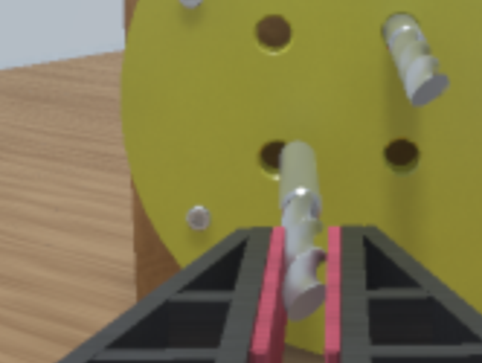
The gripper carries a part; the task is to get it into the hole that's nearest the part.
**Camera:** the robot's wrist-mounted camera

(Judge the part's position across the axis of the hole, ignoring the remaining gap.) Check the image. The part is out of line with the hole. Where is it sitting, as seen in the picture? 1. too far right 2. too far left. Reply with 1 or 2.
1

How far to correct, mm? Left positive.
3.6 mm

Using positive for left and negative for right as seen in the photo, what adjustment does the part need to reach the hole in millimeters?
+3.6 mm

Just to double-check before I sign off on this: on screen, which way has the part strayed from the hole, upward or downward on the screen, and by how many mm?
Upward, 1.8 mm
